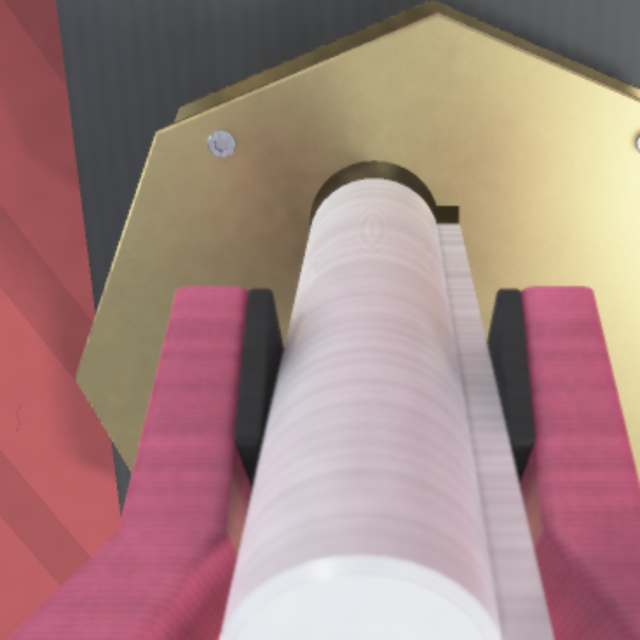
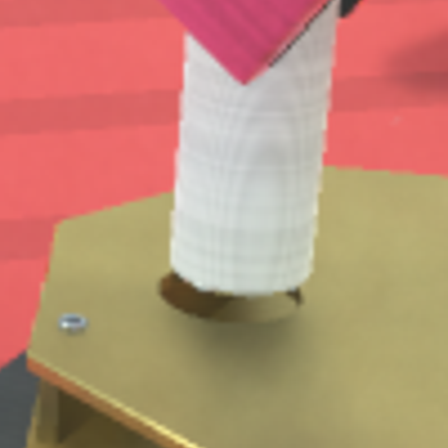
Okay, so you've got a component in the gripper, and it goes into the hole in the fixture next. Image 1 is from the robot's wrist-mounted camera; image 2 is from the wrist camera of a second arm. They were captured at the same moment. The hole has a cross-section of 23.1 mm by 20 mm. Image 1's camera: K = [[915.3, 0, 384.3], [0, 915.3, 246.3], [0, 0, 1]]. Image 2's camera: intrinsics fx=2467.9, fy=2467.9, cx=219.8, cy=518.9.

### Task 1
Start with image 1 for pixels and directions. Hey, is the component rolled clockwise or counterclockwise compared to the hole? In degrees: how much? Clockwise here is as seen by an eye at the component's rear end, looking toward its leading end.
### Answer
0°

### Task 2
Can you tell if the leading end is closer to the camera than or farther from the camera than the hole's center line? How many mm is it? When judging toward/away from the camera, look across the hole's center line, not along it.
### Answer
1.1 mm farther

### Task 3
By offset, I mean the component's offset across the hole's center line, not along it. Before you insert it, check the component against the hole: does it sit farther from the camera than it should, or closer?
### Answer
Farther

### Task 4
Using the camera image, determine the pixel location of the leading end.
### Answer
[374, 238]

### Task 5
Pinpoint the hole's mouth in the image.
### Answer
[374, 223]

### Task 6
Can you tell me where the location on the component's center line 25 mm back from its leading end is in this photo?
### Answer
[372, 308]

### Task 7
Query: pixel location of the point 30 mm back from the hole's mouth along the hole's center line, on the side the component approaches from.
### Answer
[371, 304]

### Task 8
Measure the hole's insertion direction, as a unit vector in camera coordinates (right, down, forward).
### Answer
[0.00, -0.36, 0.93]

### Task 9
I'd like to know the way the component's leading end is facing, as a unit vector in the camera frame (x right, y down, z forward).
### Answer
[0.00, -0.36, 0.93]

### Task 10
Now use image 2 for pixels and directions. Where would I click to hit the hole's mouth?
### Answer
[230, 292]

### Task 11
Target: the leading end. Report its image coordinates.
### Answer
[239, 270]

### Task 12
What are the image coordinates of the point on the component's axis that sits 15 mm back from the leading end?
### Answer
[249, 167]

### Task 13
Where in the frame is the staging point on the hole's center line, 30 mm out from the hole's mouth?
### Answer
[248, 84]

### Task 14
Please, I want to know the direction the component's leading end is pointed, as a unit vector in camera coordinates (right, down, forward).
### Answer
[-0.08, 0.87, 0.48]

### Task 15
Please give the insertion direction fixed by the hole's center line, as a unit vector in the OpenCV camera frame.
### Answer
[-0.08, 0.87, 0.48]

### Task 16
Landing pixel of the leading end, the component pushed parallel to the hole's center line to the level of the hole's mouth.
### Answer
[237, 294]

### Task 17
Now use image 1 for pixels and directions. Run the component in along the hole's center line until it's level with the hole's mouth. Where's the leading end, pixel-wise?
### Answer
[374, 230]
